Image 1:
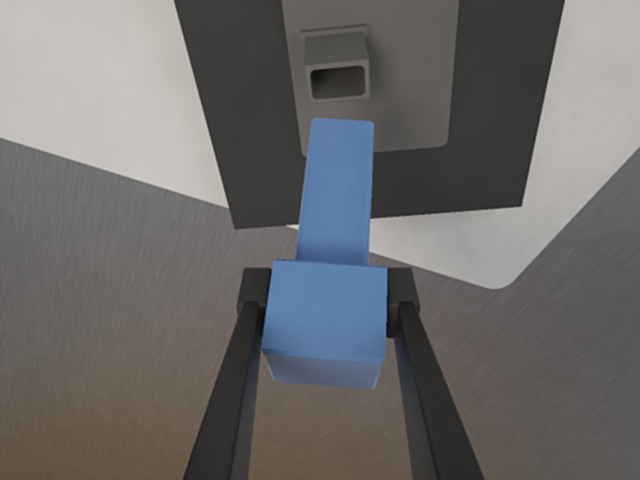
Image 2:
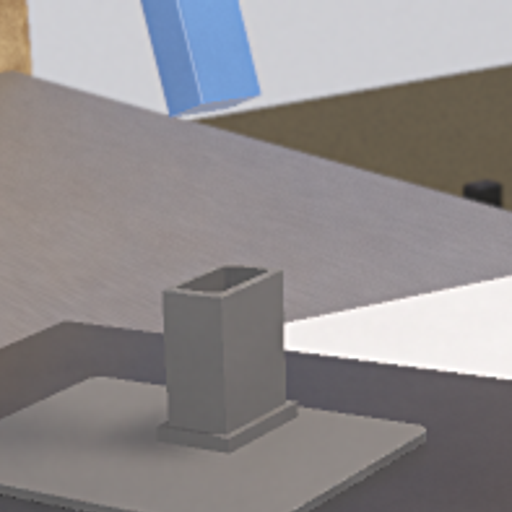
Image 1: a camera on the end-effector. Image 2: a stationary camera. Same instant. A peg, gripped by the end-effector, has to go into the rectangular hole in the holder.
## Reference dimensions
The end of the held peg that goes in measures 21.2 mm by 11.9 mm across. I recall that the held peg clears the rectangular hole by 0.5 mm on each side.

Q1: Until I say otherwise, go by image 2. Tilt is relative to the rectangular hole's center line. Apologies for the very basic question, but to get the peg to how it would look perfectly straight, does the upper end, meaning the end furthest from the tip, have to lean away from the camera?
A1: No
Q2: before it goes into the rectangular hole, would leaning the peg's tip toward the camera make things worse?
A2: yes
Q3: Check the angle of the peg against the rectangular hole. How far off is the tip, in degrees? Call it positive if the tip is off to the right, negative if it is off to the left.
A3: +12°
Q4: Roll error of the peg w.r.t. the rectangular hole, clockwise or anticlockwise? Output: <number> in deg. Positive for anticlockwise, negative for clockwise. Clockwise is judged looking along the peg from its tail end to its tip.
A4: -5
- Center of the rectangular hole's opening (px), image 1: [337, 82]
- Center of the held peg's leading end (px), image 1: [342, 131]
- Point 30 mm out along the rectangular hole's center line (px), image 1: [341, 117]
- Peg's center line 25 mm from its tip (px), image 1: [337, 191]
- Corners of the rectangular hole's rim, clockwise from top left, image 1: [309, 70], [364, 64], [365, 95], [312, 100]
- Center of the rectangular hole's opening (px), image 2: [222, 279]
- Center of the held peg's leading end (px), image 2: [215, 106]
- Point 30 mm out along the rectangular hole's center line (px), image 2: [217, 151]
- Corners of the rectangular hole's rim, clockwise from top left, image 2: [173, 288], [226, 265], [271, 269], [218, 293]
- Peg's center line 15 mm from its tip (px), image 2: [199, 41]
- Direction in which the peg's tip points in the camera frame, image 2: [0.26, 0.96, 0.07]
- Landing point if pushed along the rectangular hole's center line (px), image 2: [222, 279]
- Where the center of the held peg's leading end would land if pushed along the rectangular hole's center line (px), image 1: [337, 83]
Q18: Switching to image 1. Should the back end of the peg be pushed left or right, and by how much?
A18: Right, 7°
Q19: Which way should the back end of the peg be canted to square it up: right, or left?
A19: It should be canted right.
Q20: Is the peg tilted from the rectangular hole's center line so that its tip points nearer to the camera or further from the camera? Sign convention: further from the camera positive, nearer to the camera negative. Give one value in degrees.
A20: -19
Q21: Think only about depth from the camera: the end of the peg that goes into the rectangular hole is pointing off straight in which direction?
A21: Toward the camera
